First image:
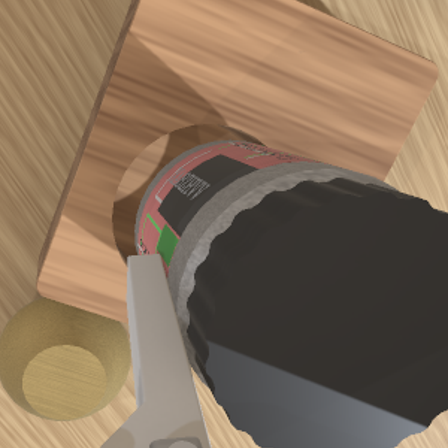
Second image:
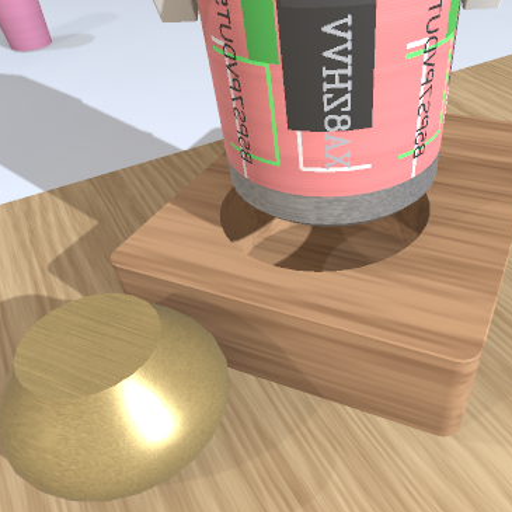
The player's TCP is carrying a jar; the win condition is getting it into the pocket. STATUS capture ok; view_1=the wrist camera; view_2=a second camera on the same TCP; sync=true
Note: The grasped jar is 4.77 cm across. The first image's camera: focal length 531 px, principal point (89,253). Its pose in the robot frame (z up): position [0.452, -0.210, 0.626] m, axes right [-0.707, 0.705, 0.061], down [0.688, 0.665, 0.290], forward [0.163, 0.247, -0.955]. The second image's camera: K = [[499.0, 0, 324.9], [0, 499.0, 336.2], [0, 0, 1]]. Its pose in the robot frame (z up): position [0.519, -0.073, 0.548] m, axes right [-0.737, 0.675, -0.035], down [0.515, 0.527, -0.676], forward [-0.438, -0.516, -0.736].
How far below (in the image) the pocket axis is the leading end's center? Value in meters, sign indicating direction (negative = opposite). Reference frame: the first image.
+0.001

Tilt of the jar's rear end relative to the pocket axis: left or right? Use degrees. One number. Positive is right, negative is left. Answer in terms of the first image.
0

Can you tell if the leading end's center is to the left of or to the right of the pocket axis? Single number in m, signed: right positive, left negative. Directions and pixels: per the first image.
+0.002

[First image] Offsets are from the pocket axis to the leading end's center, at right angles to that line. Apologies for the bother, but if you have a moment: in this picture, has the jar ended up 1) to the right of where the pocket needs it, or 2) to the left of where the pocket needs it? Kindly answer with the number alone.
1
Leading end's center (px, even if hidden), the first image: (220,228)
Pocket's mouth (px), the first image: (202,217)
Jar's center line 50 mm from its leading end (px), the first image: (300,295)
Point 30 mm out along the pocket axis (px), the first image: (236,245)
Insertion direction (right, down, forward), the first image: [-0.06, -0.29, 0.96]
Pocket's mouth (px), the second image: (324,204)
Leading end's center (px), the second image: (333,171)
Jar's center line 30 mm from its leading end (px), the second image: (329,29)
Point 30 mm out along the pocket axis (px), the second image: (319,78)
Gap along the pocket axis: 0.009 m
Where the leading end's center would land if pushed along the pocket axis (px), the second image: (334,206)
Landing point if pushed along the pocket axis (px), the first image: (210,220)

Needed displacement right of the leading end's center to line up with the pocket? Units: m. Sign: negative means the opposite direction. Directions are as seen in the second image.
-0.002

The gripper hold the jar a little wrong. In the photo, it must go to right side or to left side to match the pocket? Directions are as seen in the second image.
Left side
